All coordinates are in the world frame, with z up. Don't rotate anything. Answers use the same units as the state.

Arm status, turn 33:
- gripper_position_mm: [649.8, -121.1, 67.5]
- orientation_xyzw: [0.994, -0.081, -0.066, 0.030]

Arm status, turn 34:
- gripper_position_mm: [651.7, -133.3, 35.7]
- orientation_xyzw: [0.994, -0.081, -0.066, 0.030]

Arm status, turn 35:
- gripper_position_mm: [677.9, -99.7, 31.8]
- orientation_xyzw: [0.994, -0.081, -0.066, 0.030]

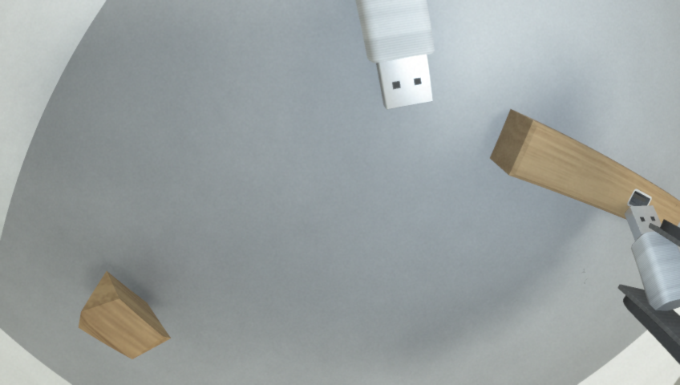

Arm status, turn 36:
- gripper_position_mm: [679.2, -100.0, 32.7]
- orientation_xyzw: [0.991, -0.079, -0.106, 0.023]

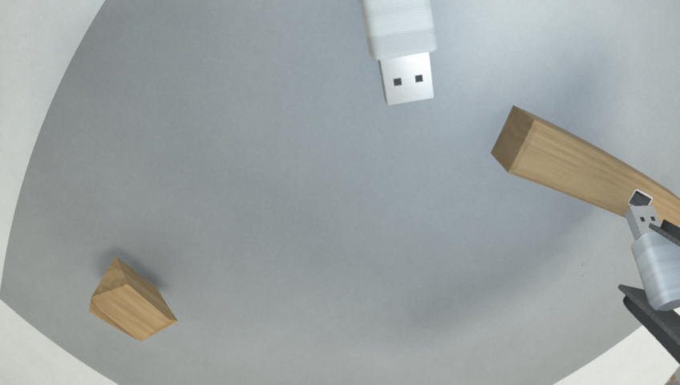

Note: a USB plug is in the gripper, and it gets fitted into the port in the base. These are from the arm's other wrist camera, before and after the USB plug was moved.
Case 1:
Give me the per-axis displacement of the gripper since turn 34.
[27.5, 33.3, -3.0]
